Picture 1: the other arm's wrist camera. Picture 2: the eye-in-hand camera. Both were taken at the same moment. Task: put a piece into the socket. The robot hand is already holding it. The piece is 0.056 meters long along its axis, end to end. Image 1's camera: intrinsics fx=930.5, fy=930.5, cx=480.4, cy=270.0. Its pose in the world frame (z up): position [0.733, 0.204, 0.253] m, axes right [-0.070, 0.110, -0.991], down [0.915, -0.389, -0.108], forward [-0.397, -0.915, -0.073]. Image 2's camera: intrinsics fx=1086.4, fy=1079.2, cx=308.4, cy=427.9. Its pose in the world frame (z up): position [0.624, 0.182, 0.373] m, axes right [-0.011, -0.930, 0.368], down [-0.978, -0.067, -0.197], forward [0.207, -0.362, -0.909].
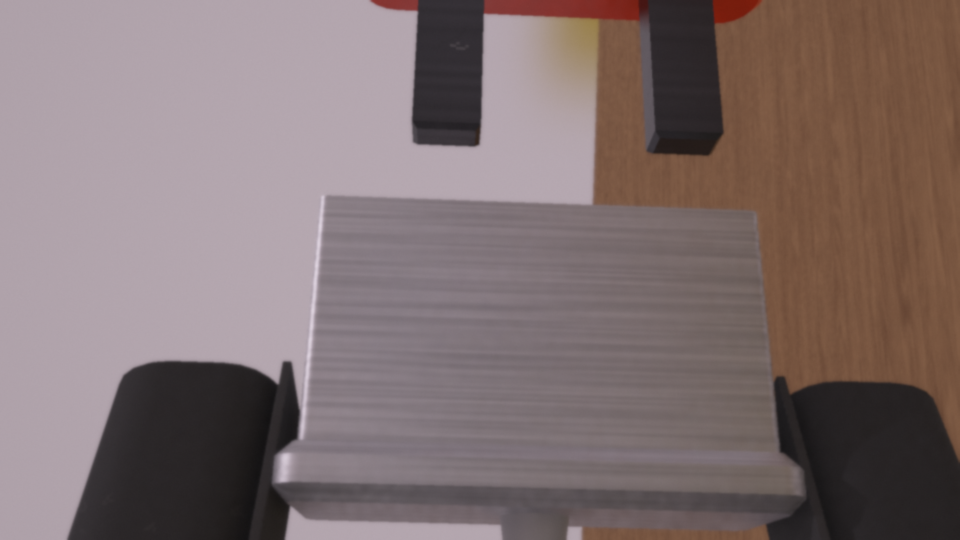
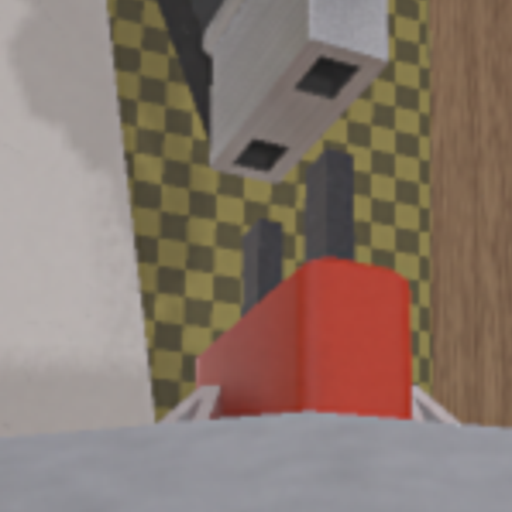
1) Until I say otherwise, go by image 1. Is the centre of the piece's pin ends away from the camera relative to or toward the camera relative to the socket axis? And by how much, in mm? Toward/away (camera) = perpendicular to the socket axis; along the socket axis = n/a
Away, 2 mm
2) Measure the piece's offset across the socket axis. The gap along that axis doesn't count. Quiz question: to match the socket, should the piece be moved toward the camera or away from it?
Toward it
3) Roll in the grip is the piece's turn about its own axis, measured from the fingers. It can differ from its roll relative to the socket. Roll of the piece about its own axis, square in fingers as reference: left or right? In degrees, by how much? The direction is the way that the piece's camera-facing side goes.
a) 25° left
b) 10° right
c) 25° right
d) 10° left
a
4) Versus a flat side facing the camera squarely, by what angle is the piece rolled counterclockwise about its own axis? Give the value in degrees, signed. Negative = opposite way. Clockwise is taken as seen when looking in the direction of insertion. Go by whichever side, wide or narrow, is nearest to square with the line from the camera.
8
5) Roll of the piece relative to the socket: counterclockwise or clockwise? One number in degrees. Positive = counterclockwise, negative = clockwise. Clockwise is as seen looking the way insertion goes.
0
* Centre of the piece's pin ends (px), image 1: (565, 142)
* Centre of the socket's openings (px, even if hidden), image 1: (534, 231)
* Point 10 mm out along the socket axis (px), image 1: (533, 129)
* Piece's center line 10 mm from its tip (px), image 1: (564, 50)
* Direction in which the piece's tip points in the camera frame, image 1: [-0.02, 0.93, -0.36]
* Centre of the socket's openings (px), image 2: (291, 119)
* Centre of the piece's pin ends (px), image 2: (294, 195)
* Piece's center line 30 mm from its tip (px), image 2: (293, 399)
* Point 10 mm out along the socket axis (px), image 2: (291, 184)
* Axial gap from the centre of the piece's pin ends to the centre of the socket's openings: 10 mm
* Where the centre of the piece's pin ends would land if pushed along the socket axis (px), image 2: (294, 133)
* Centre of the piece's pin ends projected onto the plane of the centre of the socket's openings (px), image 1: (567, 240)
